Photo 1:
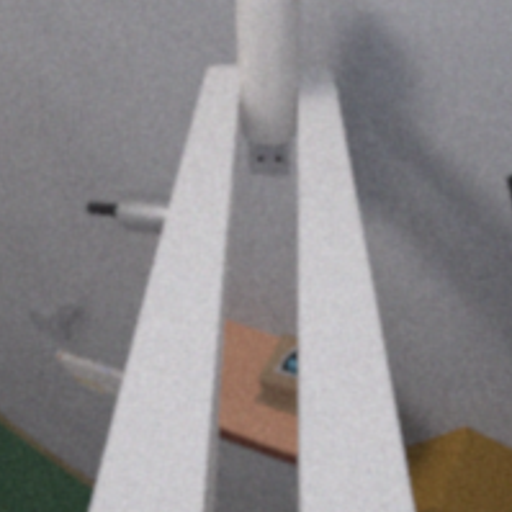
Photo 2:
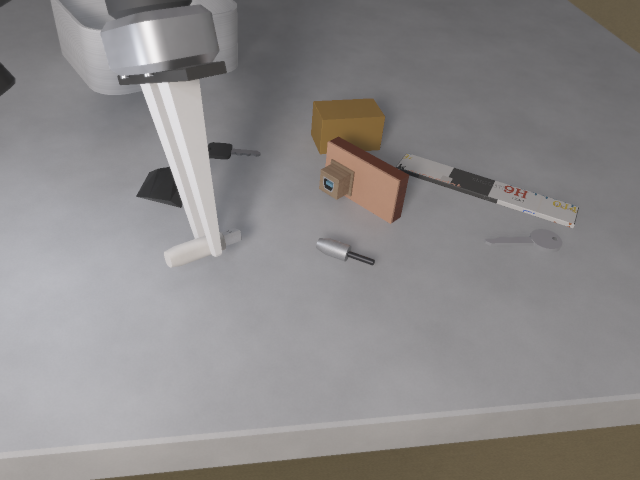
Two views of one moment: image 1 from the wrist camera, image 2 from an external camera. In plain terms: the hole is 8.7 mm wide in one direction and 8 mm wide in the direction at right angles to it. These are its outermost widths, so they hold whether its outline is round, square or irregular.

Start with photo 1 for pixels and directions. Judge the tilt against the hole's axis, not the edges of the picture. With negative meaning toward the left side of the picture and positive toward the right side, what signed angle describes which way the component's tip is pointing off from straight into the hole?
-5°
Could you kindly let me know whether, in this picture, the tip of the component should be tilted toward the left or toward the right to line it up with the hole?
The tip should be tilted toward the right.
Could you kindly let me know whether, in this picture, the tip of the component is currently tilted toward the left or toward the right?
The tip is tilted toward the left.
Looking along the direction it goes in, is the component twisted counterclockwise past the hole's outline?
Yes.
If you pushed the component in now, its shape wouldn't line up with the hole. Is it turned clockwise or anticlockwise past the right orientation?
It's turned anticlockwise past it.
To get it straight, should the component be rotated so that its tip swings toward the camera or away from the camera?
Toward the camera
